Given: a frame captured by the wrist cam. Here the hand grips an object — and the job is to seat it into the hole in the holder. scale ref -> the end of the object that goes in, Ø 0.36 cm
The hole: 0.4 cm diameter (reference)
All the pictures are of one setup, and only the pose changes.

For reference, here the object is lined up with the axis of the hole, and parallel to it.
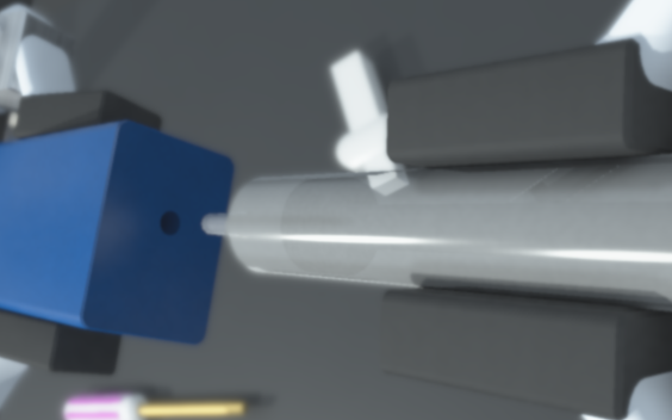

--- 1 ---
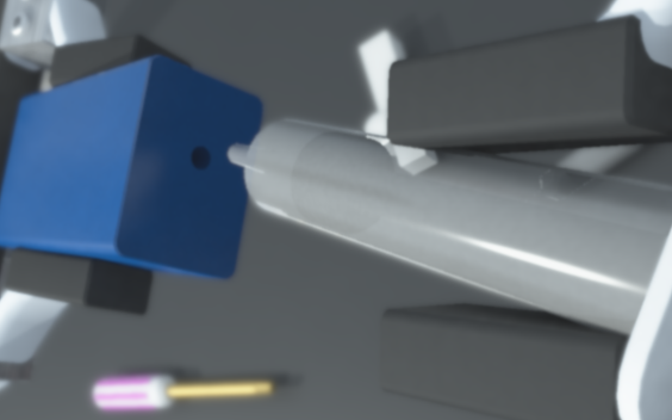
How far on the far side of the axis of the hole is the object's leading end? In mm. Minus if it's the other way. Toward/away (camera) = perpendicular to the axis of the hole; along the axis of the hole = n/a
-1
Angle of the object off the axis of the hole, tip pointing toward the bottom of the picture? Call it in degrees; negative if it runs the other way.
-12
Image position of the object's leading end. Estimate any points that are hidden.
(236, 153)
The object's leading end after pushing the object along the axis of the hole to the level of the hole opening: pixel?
(195, 157)
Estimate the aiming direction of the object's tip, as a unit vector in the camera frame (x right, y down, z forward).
[-0.51, -0.24, 0.82]

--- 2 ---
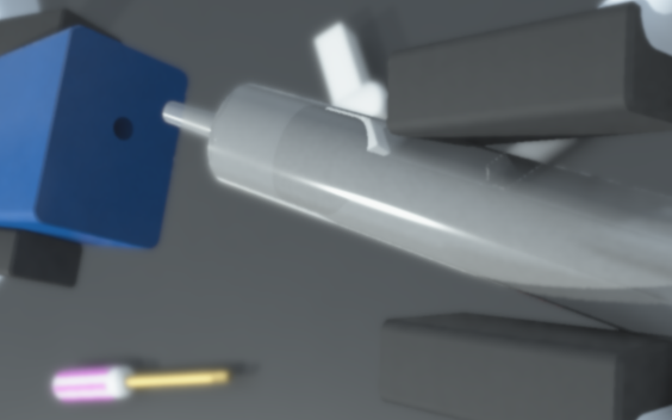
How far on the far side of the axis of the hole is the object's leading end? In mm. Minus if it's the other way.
-7
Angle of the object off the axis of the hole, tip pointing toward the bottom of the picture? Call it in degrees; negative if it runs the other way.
-21
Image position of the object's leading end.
(170, 111)
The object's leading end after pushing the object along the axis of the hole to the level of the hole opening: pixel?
(88, 126)
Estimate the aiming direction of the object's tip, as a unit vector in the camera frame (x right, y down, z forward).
[-0.77, -0.33, 0.55]

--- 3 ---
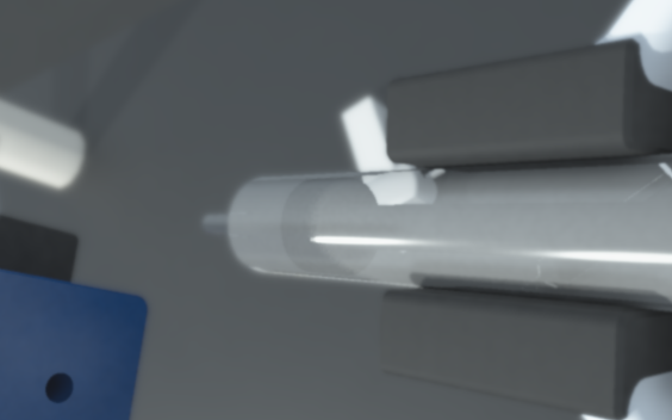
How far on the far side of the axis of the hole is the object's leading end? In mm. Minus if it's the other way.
21
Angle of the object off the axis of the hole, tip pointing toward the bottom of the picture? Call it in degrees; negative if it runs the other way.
-2
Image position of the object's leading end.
(209, 223)
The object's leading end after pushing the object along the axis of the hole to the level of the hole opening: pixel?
(208, 223)
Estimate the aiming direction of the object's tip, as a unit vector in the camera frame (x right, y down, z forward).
[-0.62, -0.02, 0.79]

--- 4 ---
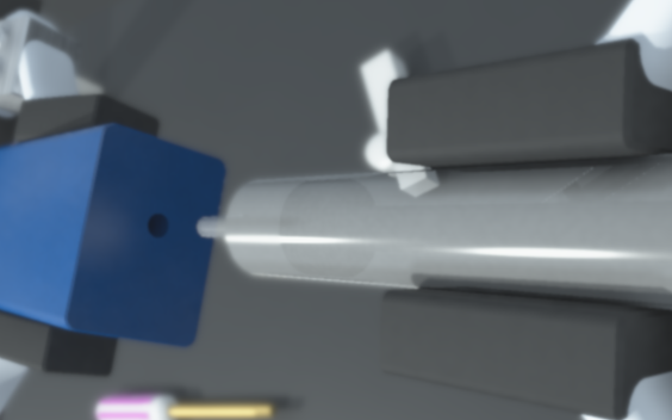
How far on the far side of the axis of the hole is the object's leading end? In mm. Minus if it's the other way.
1
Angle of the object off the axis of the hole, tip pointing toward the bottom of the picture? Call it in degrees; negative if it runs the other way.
0
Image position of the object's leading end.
(204, 226)
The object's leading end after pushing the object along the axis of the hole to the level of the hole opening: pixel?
(163, 225)
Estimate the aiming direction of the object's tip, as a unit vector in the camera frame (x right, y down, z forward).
[-0.64, -0.01, 0.77]
